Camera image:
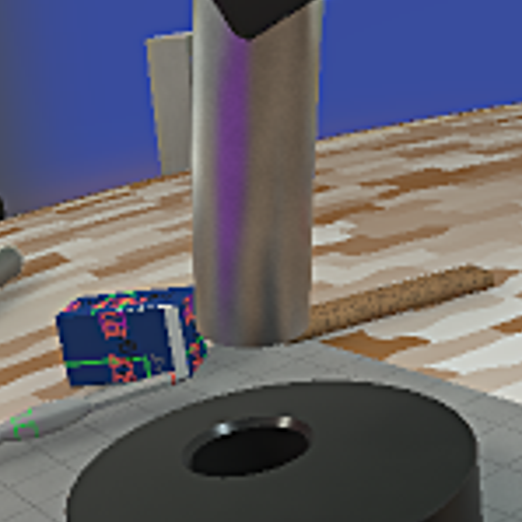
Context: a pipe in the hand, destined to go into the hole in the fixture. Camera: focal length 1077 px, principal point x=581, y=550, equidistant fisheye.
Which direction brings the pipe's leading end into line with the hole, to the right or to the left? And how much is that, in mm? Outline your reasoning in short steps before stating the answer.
Bottom at x=252, y=321, hole at x=247, y=445
Gap along the axis ≈ 32.3 mm
Pushed straight in, it lands at x=271, y=443
Its miss has a component of 23.8 px to the right
Scale that way ≈ 3.98 px/mm
Offset = 23.8 / 3.98 = 6.0 mm
=> 6.0 mm left

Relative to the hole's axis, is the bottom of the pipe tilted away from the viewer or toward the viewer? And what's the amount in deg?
9° away

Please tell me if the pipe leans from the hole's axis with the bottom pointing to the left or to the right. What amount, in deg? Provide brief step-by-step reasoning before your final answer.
Bottom at x=252, y=321
50 mm back along its center line: x=254, y=117
If it were straight, that would be at x=226, y=113
The difference has a component of 26.3 px to the right
At about 4.54 px/mm, that's 26.3 / 4.54 = 5.8 mm
Its top leans asin(5.8 / 50) = 7° that way, so its bottom points to the left
=> 7° left
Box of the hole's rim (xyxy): [188, 419, 306, 473]
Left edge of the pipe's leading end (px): x=195, y=325
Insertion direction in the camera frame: [0.02, 0.85, 0.52]
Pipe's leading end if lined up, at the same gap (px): x=227, y=323
